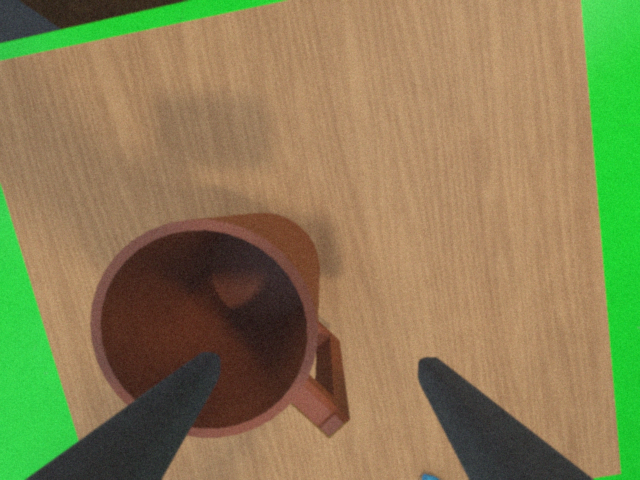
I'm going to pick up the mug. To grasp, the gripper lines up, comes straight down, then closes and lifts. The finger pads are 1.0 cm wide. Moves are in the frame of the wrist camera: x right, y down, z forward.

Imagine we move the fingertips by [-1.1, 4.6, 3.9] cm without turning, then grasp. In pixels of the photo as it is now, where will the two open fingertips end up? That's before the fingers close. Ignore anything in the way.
[224, 428] and [366, 431]

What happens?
The fingers miss it, and close on air.

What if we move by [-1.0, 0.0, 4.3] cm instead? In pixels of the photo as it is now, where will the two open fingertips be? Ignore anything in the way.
[229, 327] and [366, 330]

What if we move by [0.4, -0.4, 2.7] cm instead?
[251, 329] and [406, 332]
